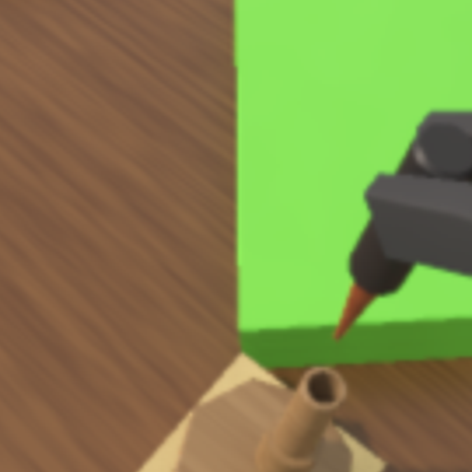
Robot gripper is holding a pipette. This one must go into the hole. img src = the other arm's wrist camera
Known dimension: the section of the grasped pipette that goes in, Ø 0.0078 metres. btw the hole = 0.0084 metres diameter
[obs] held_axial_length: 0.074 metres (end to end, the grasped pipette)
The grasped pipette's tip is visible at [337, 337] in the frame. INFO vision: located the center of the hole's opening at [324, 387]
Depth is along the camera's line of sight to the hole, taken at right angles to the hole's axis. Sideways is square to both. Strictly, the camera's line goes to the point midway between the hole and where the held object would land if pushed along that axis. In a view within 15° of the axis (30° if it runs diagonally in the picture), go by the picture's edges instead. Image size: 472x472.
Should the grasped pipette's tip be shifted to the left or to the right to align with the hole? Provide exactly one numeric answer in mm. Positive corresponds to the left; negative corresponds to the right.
-3.0
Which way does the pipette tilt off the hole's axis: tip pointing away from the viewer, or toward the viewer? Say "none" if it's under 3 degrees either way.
none
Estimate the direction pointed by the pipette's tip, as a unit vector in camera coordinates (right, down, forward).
[-0.29, 0.60, 0.75]
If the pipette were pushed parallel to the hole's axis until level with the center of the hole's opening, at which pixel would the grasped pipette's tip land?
[312, 381]
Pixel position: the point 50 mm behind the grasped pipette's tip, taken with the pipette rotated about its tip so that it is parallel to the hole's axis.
[400, 219]
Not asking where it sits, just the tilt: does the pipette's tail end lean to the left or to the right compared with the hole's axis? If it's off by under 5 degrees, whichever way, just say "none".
none
